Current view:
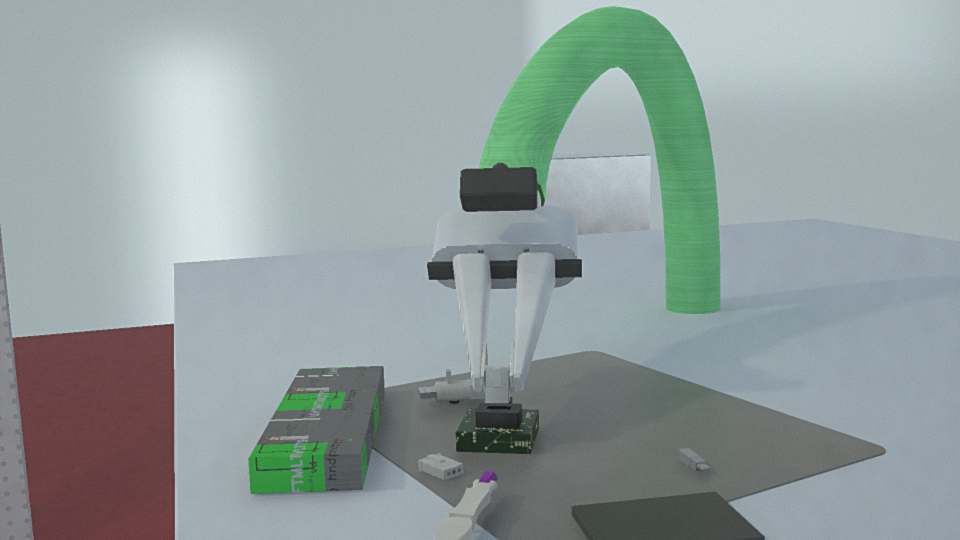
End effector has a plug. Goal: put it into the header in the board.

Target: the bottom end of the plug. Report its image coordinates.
[497, 402]

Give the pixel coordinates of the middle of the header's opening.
[499, 407]

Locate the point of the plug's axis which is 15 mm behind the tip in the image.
[497, 380]

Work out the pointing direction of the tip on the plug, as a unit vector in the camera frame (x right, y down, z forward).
[0.01, 1.00, 0.09]

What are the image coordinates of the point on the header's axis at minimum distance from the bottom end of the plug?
[498, 398]

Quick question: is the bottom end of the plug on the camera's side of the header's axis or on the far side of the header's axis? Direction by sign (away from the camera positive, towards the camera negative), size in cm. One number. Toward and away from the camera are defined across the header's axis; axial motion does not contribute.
-0.74

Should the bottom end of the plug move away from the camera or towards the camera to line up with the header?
Away
